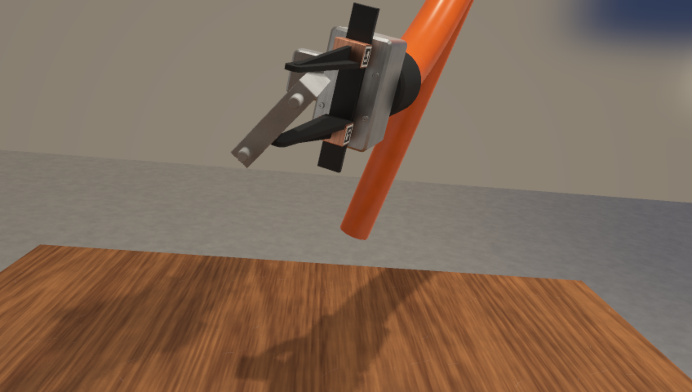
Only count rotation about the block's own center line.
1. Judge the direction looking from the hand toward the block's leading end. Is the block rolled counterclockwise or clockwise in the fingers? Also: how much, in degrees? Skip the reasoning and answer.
Counterclockwise, 32°

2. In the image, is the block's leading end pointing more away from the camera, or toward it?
Toward

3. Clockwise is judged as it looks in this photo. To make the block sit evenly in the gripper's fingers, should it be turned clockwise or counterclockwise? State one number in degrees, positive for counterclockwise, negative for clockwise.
32

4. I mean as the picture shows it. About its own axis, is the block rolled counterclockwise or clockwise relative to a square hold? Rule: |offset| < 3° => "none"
Clockwise
